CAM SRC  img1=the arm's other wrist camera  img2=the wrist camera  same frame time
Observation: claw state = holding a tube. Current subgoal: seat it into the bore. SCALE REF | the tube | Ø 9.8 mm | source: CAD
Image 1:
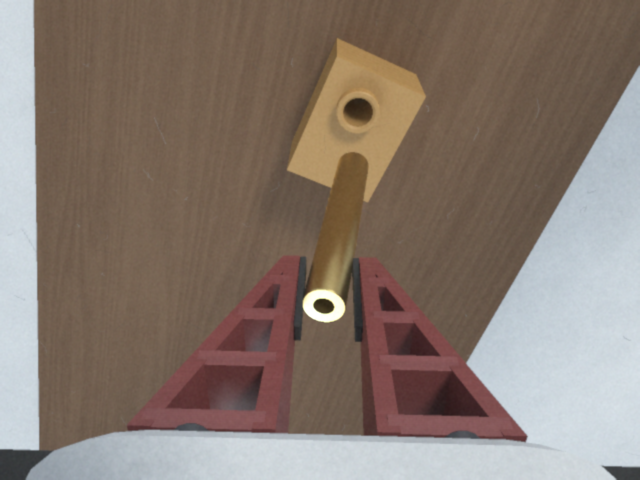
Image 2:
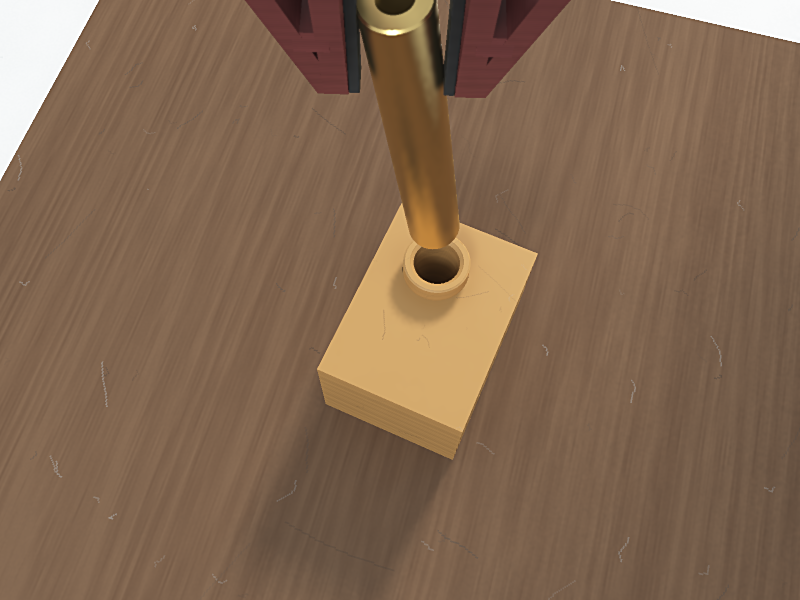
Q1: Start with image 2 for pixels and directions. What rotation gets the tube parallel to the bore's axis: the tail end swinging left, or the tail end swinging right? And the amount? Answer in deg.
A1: 7° right
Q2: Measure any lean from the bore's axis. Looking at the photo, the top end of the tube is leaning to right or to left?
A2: left
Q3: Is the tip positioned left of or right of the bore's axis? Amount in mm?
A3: 1.5 mm left
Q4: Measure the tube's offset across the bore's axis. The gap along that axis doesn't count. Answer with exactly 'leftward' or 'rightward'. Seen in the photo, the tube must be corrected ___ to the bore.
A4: rightward
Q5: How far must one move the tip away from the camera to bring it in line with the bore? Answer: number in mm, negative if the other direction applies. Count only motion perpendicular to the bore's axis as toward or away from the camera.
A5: 6.9
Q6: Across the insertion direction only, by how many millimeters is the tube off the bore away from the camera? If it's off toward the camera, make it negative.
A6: -6.9 mm
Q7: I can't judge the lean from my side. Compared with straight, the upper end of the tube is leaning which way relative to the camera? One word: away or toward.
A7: toward
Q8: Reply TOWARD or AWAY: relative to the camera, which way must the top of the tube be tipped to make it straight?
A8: AWAY
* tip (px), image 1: (353, 166)
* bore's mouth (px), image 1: (358, 113)
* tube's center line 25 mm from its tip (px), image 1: (344, 209)
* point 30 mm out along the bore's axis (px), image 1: (361, 147)
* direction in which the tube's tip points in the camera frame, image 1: [0.15, -0.58, 0.80]
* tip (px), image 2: (433, 225)
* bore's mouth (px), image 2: (437, 261)
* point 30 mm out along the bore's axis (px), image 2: (445, 193)
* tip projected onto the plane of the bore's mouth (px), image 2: (427, 287)
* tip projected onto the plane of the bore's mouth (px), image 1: (351, 131)
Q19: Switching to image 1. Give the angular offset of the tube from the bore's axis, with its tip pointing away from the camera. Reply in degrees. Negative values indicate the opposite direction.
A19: -3
